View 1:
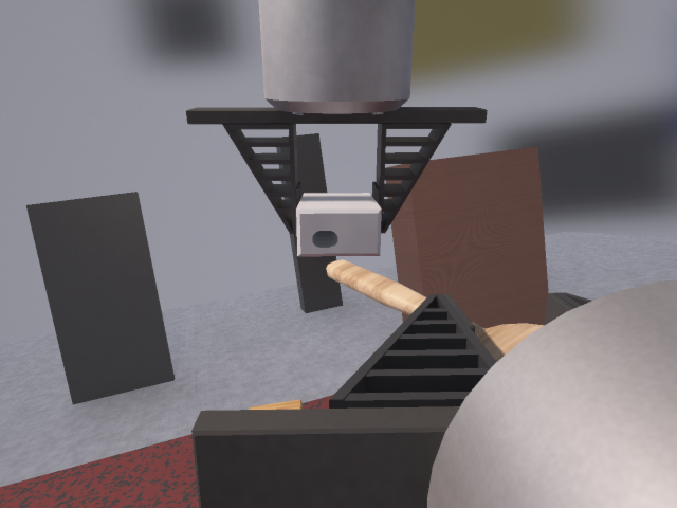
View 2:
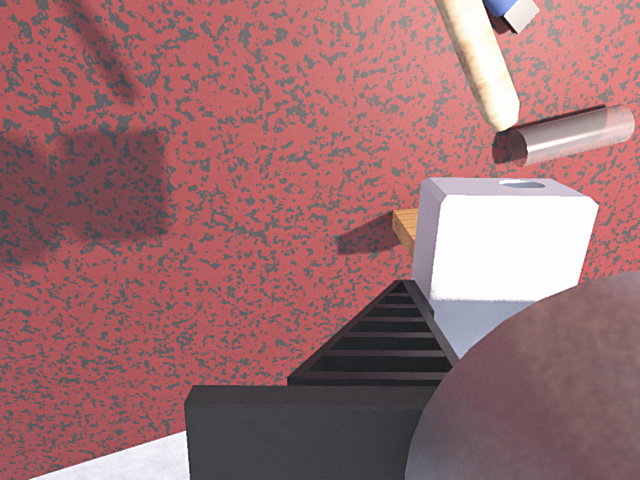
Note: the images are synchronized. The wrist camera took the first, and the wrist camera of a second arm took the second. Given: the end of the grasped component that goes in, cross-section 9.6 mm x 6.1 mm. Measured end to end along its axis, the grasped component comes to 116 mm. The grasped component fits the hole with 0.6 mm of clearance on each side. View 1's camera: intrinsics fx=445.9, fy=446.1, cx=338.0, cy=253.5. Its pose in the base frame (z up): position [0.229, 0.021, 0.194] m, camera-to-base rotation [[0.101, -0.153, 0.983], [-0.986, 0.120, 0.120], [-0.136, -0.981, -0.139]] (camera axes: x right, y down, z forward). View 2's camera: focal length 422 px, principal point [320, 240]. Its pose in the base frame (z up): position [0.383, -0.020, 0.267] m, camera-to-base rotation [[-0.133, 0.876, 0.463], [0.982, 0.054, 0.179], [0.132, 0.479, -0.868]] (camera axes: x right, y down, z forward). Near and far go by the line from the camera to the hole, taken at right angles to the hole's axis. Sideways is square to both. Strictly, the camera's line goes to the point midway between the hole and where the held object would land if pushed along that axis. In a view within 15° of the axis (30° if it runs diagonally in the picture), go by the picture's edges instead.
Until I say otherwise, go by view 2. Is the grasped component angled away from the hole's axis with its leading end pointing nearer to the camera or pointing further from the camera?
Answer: further

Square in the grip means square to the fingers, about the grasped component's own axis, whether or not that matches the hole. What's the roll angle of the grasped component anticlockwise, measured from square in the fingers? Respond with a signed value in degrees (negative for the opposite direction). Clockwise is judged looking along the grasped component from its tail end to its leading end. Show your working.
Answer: Across its leading end, its midline runs from [497, 131] to [515, 119]
Square in the fingers, that would run from [495, 131] to [517, 120]
So it's rolled about 16° anticlockwise
Final answer: 16

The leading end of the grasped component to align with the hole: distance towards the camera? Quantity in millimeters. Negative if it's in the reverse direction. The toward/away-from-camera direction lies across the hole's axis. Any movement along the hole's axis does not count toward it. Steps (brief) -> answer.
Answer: View 2: leading end at [506, 125], hole at [522, 184]
View 1: leading end at [332, 266], hole at [325, 239]
Let g be the gap along the axis, d the offset away from view 2's camera, and s the offset to the right in view 2
s ≈ -6.2 mm
In view 2 it looks 14.3 mm out along the axis: 0.97 g + 0.22 d + 0.01 s = 14.3
In view 1 it looks 10.8 mm out along the axis: 0.22 g + 0.9 d - 0.37 s = 10.8
Solving: g = 13.4 mm, d = 6.2 mm
Final answer: 6.2

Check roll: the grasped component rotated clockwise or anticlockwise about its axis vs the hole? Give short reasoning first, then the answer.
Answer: Across its leading end, its midline runs from [497, 131] to [515, 119]
Matched to the hole, that would run from [495, 131] to [517, 120]
So it's rolled about 16° anticlockwise
Final answer: anticlockwise

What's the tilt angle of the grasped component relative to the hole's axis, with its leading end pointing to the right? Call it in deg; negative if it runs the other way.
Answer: 27

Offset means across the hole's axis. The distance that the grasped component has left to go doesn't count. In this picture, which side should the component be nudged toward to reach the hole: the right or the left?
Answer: It should be nudged toward the right.

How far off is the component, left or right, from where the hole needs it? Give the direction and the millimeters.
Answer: 6.2 mm left
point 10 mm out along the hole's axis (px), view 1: [325, 244]
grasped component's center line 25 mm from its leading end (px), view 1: [369, 283]
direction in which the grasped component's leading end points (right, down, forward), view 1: [-0.52, -0.21, 0.83]
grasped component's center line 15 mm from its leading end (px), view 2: [485, 71]
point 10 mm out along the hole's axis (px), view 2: [530, 144]
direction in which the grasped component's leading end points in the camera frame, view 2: [0.49, 0.80, 0.33]
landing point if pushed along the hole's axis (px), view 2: [497, 176]
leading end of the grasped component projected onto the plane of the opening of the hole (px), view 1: [332, 258]

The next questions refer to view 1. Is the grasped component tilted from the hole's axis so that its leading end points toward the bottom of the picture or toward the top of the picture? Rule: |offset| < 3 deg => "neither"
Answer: neither
